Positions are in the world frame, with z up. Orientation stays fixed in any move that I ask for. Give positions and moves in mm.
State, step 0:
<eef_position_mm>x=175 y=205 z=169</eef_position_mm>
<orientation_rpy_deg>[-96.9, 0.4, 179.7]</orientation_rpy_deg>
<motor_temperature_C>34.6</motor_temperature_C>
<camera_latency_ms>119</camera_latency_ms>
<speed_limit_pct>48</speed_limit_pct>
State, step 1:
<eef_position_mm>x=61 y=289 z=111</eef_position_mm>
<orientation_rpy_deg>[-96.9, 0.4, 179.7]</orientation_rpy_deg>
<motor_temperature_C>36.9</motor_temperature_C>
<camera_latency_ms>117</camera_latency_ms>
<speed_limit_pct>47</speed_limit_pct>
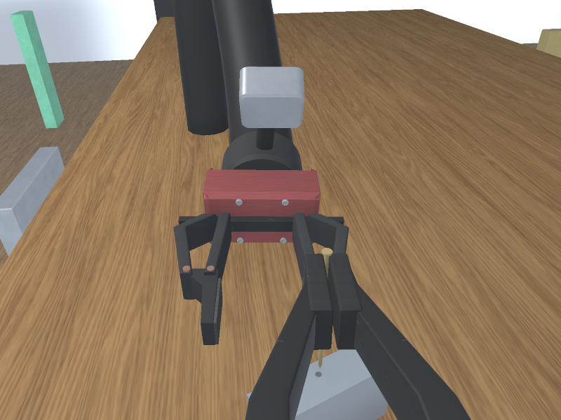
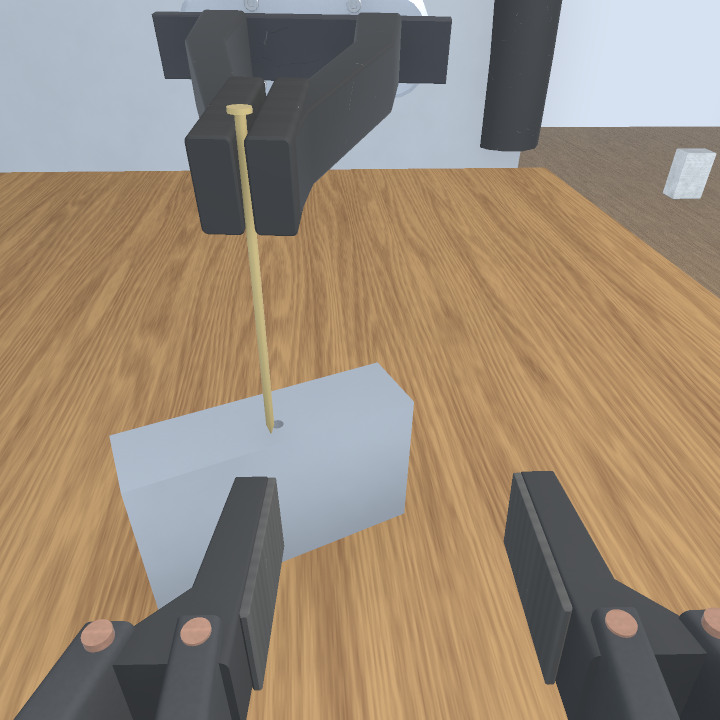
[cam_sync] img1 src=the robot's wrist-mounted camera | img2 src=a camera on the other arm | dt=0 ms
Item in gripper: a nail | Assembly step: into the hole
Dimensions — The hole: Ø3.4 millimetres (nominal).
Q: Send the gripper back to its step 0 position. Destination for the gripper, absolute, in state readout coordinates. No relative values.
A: x=175 y=205 z=169
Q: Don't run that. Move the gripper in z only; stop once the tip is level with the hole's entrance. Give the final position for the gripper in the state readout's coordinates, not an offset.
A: x=61 y=289 z=111
